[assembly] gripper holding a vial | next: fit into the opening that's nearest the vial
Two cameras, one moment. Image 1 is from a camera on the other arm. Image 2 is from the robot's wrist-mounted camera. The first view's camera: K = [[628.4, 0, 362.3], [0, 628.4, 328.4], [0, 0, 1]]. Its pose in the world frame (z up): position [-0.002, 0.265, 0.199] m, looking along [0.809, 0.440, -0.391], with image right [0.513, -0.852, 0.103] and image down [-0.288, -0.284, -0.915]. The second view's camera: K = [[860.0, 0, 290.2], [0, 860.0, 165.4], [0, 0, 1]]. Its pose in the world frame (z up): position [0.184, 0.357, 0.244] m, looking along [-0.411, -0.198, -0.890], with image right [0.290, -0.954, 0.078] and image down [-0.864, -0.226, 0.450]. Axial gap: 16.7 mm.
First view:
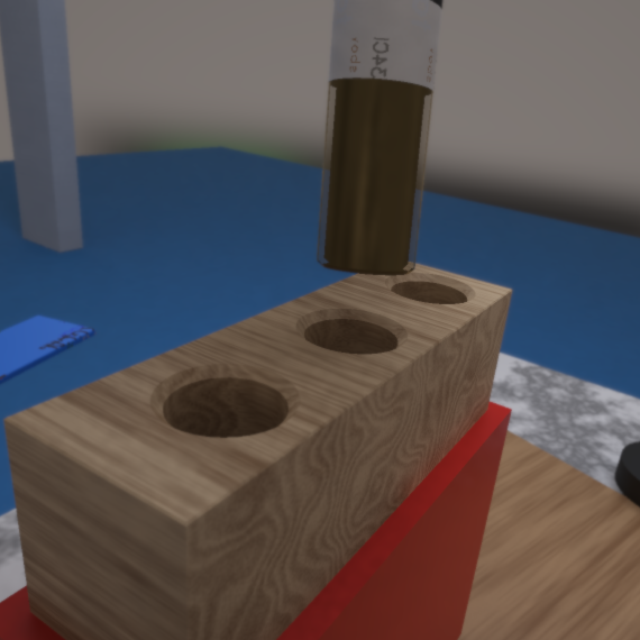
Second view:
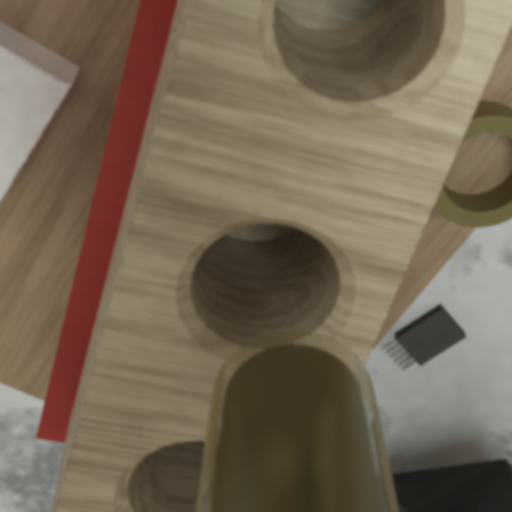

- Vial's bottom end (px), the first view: [365, 268]
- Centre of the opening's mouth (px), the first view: [352, 329]
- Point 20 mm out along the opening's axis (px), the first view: [360, 246]
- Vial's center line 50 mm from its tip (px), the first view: [386, 18]
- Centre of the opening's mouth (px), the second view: [266, 295]
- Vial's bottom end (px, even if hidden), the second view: [293, 399]
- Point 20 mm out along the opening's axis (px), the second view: [274, 389]
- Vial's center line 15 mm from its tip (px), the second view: [295, 471]
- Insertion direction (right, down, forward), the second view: [-0.08, -0.45, 0.89]
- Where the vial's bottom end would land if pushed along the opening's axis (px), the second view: [283, 321]
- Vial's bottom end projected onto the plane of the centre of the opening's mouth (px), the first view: [357, 339]
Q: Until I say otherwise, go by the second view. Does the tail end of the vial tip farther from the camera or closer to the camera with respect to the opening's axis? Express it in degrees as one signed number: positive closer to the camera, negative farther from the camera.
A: 10
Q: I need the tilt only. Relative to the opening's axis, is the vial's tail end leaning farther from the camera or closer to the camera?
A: Closer
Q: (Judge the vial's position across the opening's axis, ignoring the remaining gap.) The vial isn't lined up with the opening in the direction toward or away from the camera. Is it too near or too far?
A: Too far
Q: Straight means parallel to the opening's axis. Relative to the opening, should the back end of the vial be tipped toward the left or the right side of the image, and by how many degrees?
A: Toward the right side, 3 degrees
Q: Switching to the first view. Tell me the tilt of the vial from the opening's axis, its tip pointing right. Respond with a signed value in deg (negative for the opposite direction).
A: 1
